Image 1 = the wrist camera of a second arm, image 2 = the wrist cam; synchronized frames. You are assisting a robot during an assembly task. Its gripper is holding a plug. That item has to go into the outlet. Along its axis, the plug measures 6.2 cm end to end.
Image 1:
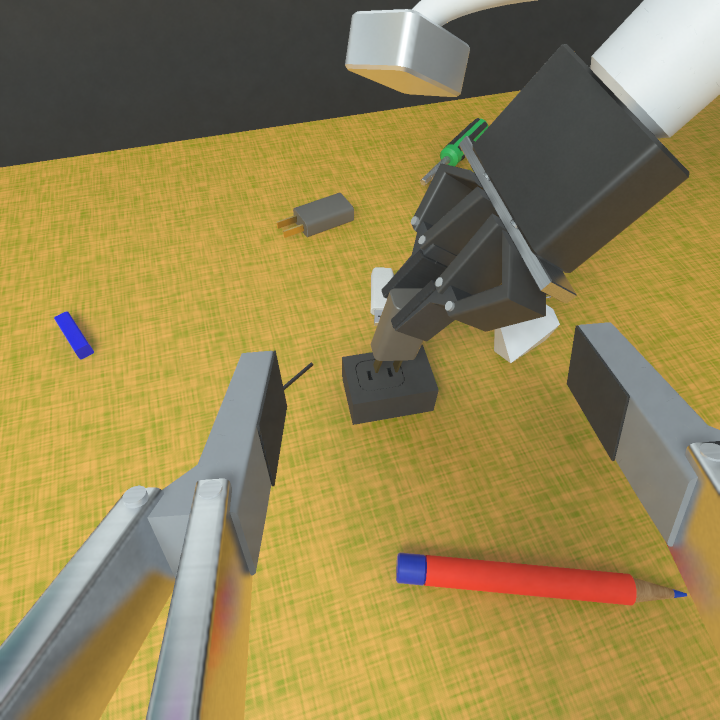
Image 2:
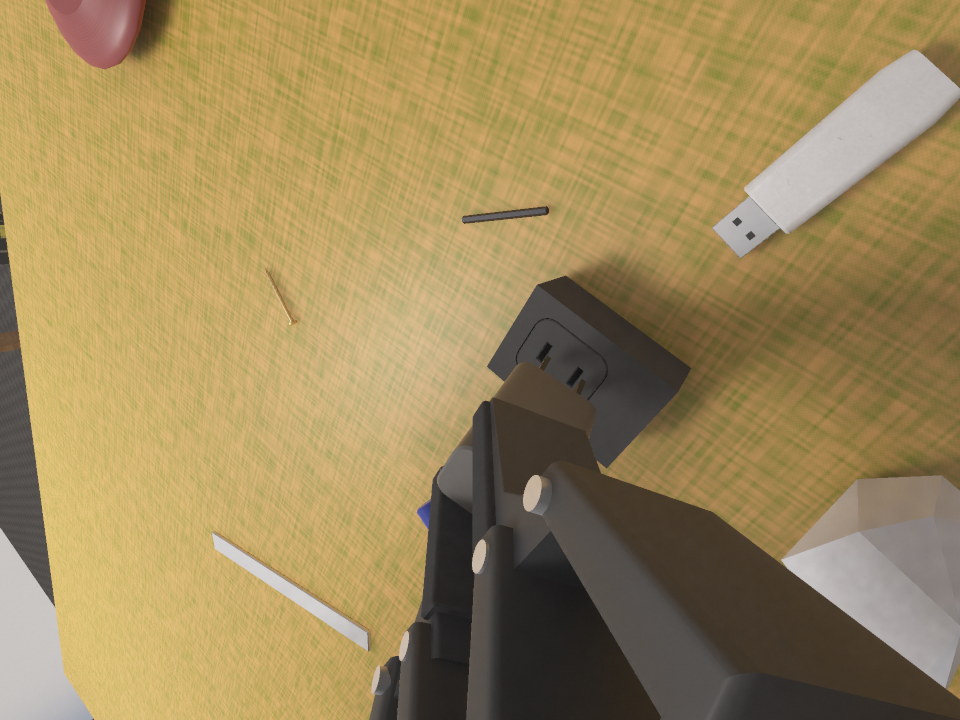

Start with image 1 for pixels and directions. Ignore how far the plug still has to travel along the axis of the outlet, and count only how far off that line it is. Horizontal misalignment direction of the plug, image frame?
right

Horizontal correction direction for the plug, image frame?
left

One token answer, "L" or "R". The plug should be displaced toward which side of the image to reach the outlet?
L

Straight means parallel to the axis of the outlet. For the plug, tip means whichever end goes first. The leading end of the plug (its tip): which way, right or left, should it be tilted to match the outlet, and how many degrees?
Right, 11°

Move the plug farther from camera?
No

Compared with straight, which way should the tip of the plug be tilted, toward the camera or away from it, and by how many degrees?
Away from the camera, 3°

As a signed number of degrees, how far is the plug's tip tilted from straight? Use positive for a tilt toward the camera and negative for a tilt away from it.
+3°

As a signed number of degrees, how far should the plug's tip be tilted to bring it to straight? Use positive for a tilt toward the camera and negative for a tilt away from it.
-3°
